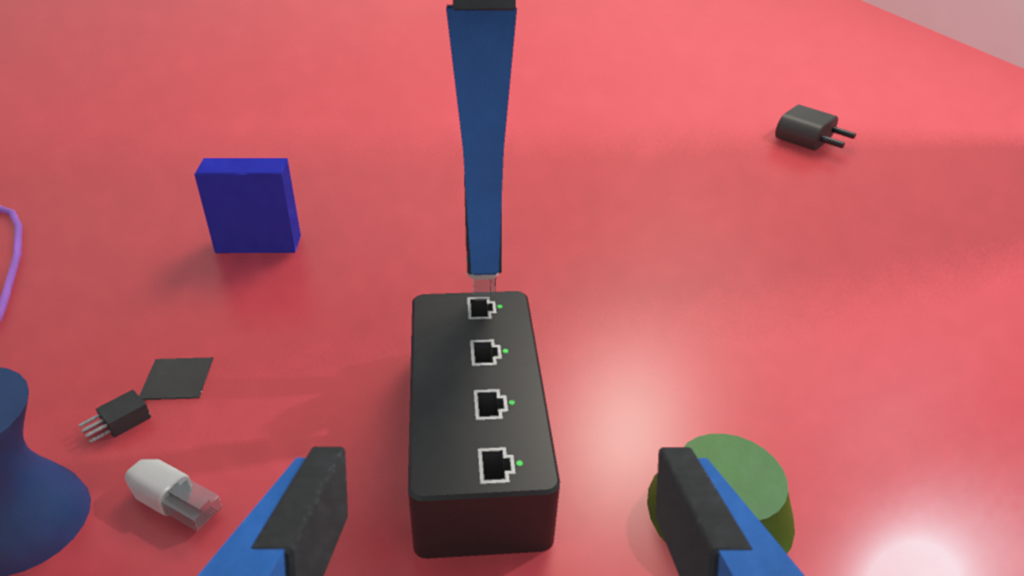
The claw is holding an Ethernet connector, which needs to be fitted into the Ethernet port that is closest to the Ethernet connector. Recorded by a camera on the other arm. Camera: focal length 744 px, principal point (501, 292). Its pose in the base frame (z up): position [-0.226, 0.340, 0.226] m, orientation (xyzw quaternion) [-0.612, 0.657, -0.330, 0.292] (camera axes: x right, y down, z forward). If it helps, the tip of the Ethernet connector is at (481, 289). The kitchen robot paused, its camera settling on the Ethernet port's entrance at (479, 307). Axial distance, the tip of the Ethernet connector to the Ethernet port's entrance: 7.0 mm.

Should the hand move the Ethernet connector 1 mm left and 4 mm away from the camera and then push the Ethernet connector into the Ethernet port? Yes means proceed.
No. That move goes the wrong way. Swing the Ethernet connector's top 16 degrees away from the camera, pivoting on its lower end. Move the Ethernet connector 1 mm left and 4 mm towards the camera. Then push it straight in.
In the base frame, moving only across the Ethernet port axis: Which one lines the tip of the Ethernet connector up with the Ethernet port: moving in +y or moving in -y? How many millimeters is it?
+y, 1 mm
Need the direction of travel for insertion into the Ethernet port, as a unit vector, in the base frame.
[0.00, 0.00, -1.00]
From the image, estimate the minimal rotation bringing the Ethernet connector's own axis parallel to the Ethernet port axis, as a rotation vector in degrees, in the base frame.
[0, 16, 0]
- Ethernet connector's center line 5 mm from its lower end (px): (481, 281)
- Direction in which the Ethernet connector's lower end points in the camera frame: [-0.05, 0.59, 0.81]
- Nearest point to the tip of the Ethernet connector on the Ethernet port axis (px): (479, 294)
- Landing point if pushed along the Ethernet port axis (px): (481, 302)
